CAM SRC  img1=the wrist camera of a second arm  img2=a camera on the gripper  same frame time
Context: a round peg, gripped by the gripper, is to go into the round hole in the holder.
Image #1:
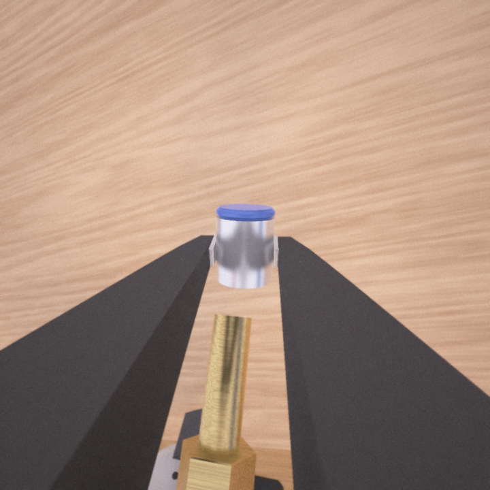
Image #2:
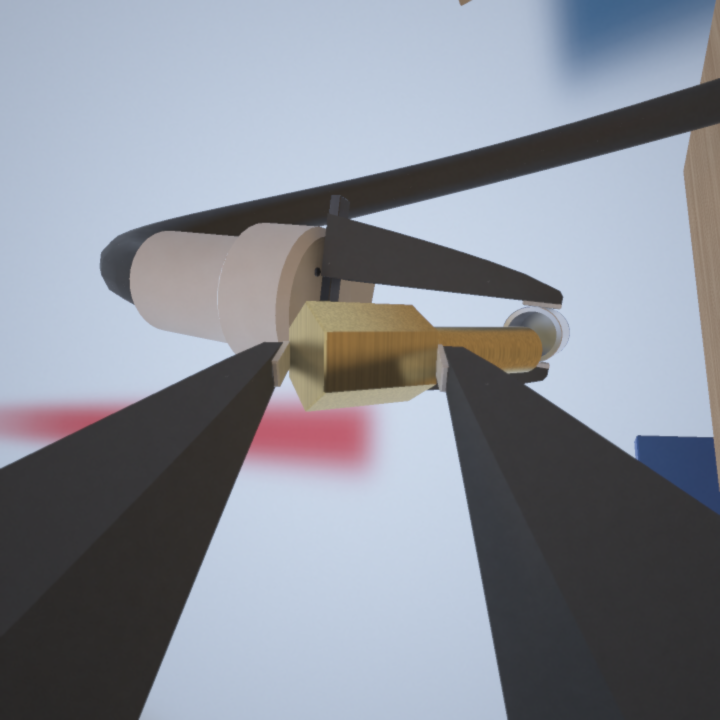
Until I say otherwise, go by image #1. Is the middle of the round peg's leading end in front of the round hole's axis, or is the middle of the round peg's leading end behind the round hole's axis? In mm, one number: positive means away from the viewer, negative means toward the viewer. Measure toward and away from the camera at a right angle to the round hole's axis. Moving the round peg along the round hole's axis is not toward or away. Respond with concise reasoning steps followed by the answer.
Tip at [233, 316], round hole at [244, 278]
Gap along the axis ≈ 20.6 mm
Pushed straight in, it lands at [233, 276]
Its miss has a component of 1.3 px away from the viewer
Scale that way ≈ 0.76 px/mm
Offset = 1.3 / 0.76 = 1.7 mm
Answer: 1.7

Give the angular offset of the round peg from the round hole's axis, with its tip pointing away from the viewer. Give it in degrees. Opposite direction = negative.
29

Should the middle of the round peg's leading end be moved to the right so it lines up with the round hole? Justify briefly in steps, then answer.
Tip at [233, 316], round hole at [244, 278]
Gap along the axis ≈ 20.6 mm
Pushed straight in, it lands at [233, 276]
Its miss has a component of 10.3 px to the left
Scale that way ≈ 2.12 px/mm
Offset = 10.3 / 2.12 = 4.9 mm
Answer: Yes

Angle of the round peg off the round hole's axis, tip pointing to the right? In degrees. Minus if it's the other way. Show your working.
Tip at [233, 316]
50 mm back along its center line: [220, 430]
If it were straight, that would be at [231, 400]
The difference has a component of 9.0 px to the left
At about 2.03 px/mm, that's 9.0 / 2.03 = 4.4 mm
Its back end leans asin(4.4 / 50) = 5° that way, so its tip points to the right
Answer: 5
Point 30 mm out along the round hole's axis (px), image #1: [242, 335]
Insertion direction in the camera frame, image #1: [0.02, -0.97, -0.25]
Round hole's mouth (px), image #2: [530, 335]
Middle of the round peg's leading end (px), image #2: [522, 349]
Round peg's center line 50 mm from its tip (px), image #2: [425, 352]
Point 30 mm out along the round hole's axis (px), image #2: [516, 338]
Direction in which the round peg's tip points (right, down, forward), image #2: [0.87, -0.04, 0.48]
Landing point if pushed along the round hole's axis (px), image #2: [531, 346]
